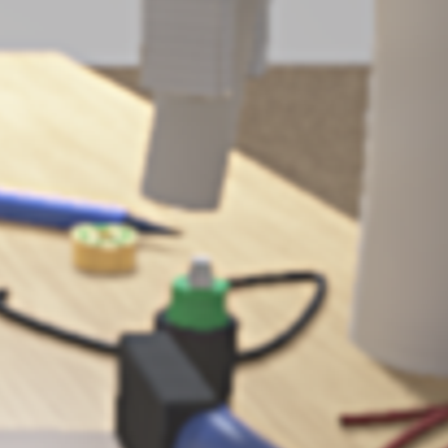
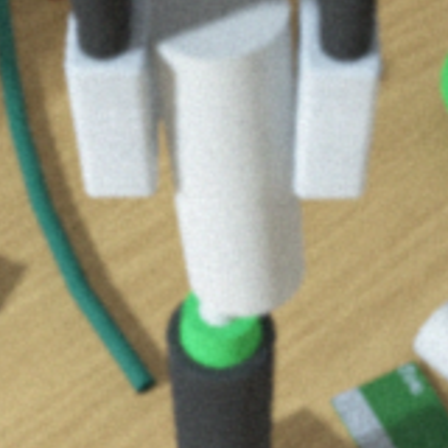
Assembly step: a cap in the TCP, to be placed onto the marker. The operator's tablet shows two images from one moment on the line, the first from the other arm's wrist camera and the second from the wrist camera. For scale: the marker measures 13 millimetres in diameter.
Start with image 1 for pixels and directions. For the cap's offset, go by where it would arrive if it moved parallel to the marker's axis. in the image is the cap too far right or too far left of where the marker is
too far left
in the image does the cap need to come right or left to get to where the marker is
right
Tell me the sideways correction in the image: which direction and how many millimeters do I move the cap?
Right, 5.3 mm
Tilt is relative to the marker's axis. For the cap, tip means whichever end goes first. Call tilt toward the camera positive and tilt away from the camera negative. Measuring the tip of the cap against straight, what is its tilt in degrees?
+3°
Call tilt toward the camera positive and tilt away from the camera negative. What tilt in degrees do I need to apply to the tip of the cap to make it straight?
-3°
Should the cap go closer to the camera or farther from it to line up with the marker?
Farther
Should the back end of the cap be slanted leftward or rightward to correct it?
It should be slanted leftward.
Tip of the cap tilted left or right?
Left
